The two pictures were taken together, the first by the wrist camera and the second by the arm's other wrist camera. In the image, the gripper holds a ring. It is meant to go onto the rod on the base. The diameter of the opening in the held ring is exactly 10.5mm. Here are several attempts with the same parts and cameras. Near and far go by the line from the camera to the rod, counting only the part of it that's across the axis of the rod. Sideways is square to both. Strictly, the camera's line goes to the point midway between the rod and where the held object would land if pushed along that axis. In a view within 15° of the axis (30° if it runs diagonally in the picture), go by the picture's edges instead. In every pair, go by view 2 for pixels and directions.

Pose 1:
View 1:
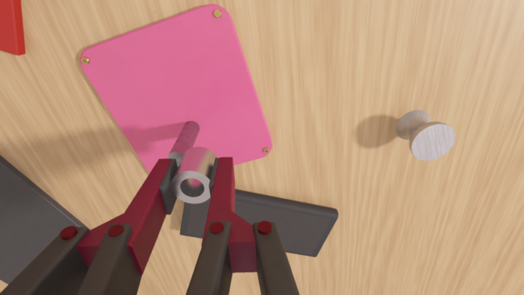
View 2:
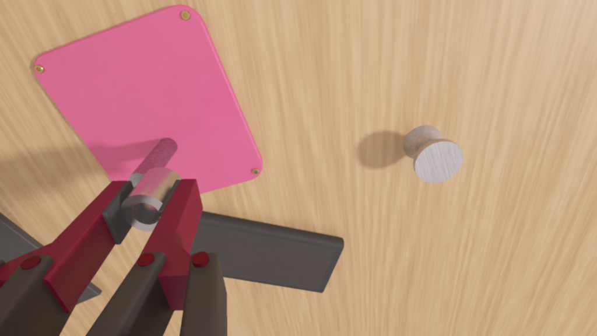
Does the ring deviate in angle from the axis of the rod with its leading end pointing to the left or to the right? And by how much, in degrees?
0°
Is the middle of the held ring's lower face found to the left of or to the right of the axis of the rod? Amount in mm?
9 mm right
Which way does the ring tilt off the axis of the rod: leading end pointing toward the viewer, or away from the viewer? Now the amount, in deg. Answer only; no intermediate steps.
0°
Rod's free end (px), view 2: [139, 182]

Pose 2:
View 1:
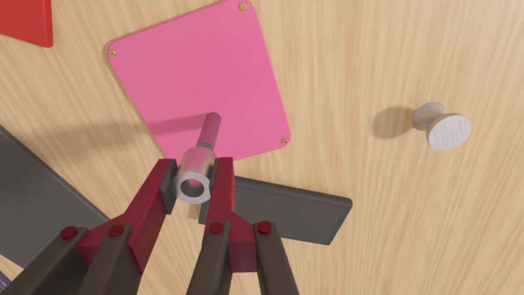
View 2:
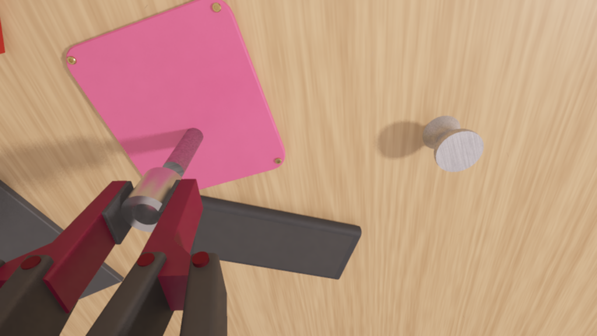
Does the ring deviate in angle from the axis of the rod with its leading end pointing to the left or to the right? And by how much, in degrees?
0°
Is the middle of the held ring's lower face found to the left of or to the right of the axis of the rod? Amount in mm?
0 mm
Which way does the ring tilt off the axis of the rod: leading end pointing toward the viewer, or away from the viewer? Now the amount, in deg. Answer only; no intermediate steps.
0°
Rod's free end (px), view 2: [172, 170]

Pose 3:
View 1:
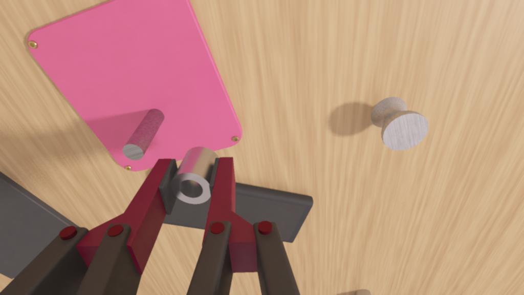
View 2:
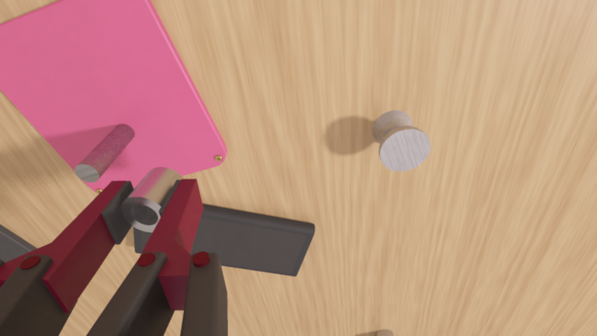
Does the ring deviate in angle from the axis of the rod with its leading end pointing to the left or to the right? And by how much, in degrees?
5° right
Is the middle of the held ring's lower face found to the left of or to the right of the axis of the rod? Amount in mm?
28 mm right
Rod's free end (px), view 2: [86, 173]
